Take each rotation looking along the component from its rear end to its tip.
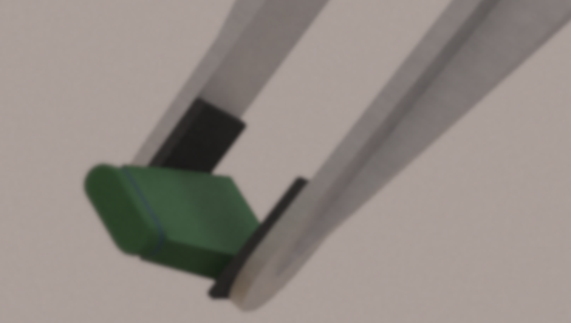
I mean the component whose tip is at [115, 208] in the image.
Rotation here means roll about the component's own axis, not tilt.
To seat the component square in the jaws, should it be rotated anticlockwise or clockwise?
Clockwise
